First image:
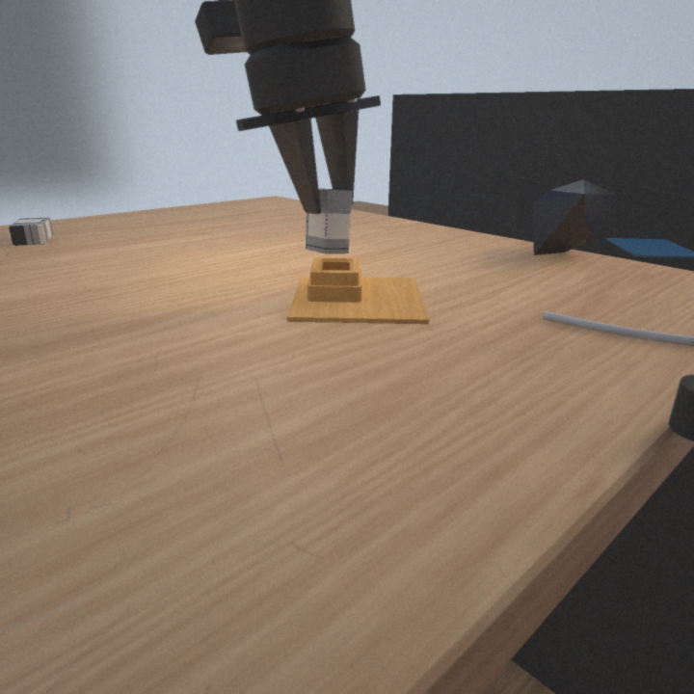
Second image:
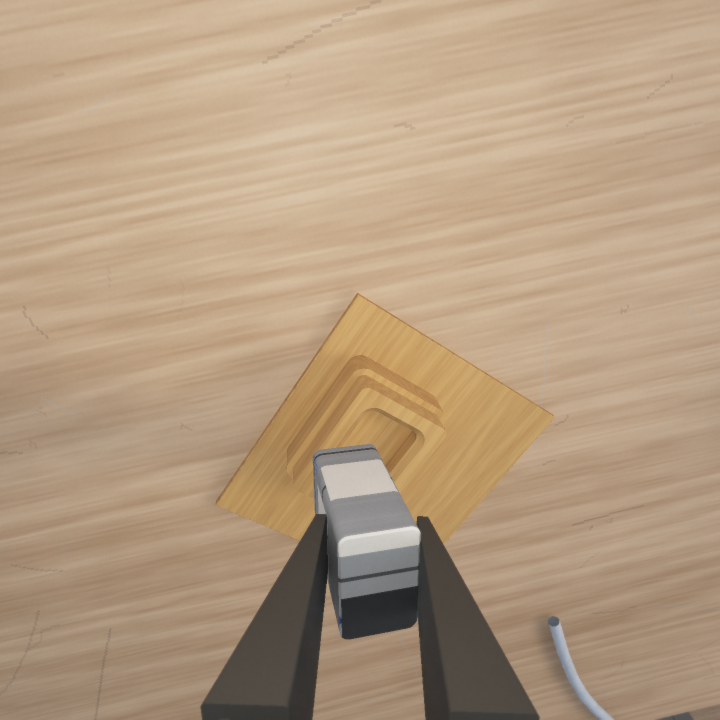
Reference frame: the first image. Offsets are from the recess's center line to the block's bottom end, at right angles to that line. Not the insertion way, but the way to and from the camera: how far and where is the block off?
6.1 mm too close to the camera
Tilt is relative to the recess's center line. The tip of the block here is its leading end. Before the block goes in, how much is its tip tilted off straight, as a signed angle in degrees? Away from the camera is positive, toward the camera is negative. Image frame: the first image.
-7°
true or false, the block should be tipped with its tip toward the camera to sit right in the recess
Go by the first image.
false
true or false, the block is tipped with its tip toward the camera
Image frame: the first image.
true
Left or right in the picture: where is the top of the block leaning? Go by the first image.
Right
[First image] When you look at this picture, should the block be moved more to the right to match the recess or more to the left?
right
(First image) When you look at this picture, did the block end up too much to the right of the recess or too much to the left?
left
